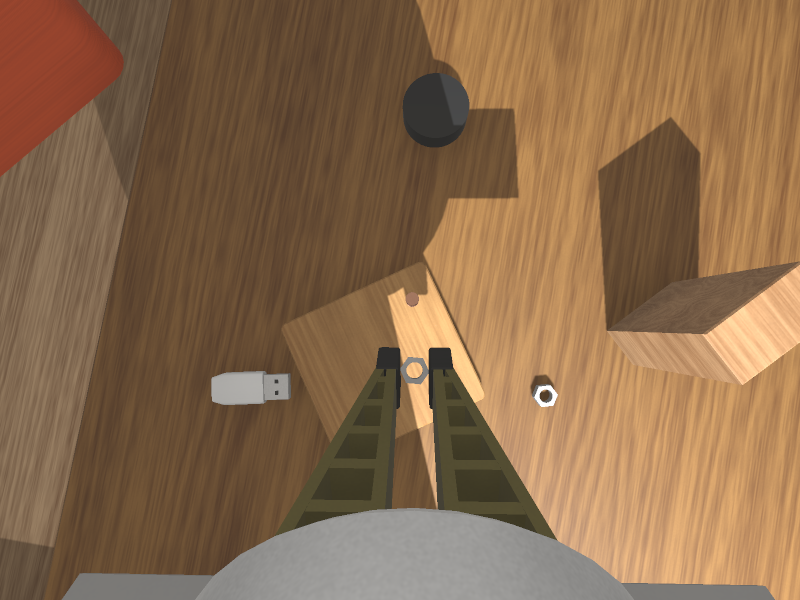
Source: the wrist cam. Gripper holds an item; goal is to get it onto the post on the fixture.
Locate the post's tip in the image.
(412, 298)

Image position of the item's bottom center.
(414, 370)

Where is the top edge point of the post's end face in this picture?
(412, 292)

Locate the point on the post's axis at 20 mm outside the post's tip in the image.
(412, 295)

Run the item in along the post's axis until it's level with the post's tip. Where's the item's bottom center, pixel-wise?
(414, 364)

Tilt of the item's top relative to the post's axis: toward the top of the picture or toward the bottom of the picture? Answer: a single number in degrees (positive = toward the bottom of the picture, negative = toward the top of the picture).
-3.1

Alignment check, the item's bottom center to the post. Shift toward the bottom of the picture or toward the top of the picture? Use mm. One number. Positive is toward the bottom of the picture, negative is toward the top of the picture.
-28.6

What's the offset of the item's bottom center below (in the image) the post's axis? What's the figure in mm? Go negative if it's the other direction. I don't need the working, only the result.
+28.6
